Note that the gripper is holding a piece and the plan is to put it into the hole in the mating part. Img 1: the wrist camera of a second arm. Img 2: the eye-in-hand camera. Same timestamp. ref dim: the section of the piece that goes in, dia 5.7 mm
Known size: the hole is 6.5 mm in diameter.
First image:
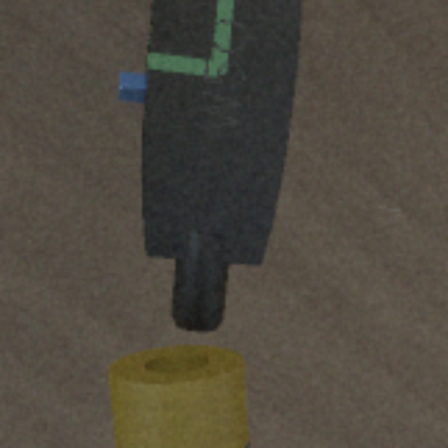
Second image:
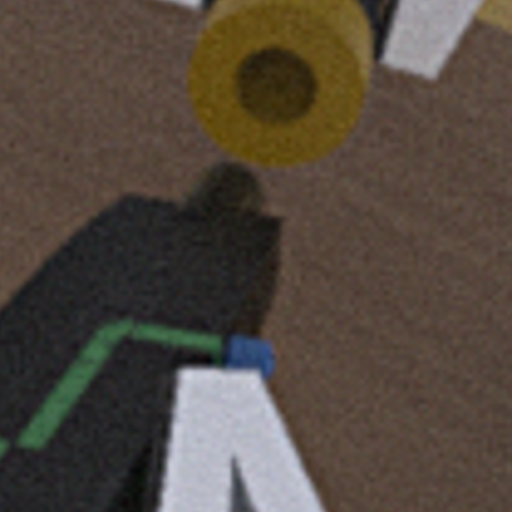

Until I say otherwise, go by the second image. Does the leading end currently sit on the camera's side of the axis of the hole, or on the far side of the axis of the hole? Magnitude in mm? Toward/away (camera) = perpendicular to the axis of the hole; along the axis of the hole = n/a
8.5 mm to the far side
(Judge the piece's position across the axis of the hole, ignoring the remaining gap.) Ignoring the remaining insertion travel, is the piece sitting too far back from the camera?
Yes.
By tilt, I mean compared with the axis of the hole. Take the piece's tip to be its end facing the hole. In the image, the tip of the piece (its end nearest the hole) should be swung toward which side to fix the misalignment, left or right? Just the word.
left
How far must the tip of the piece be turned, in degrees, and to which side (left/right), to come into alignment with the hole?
9.1 degrees, left
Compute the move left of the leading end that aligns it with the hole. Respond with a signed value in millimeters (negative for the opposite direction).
-0.7
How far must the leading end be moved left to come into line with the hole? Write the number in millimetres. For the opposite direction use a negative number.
-0.7
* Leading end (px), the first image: (196, 326)
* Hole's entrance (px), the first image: (176, 363)
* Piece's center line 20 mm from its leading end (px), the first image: (214, 140)
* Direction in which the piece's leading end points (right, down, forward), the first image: [-0.13, 0.97, 0.23]
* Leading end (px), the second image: (234, 188)
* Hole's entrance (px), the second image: (275, 87)
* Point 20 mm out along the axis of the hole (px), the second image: (240, 201)
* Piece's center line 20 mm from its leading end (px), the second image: (146, 309)
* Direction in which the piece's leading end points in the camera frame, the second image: [0.28, -0.37, 0.88]
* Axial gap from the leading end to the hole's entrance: 1.5 mm
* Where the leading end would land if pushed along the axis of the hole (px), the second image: (236, 180)
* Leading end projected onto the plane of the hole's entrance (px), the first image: (197, 340)
